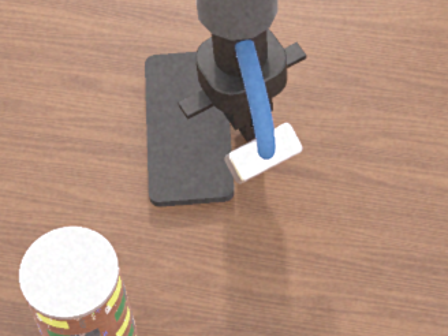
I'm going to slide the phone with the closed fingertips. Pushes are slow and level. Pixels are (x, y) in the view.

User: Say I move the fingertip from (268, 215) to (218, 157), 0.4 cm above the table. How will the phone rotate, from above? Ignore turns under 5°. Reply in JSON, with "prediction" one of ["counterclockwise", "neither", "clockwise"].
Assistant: {"prediction": "clockwise"}
